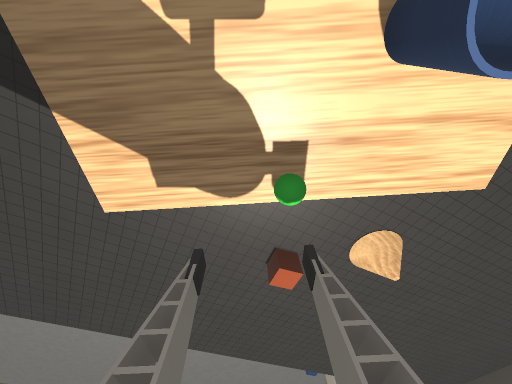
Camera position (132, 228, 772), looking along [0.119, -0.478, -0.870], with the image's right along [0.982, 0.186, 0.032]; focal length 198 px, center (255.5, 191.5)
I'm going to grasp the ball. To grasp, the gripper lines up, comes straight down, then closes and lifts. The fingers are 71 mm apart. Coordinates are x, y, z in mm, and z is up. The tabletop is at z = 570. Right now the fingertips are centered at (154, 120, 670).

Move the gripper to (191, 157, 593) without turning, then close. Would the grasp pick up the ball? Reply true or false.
false

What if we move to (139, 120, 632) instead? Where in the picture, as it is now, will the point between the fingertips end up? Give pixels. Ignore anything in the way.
(236, 220)

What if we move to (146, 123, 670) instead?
(243, 250)

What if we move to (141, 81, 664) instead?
(230, 281)

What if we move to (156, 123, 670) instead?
(257, 252)

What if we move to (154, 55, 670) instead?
(240, 307)

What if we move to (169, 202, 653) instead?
(302, 141)

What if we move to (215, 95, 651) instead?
(315, 265)

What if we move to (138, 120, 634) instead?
(234, 221)
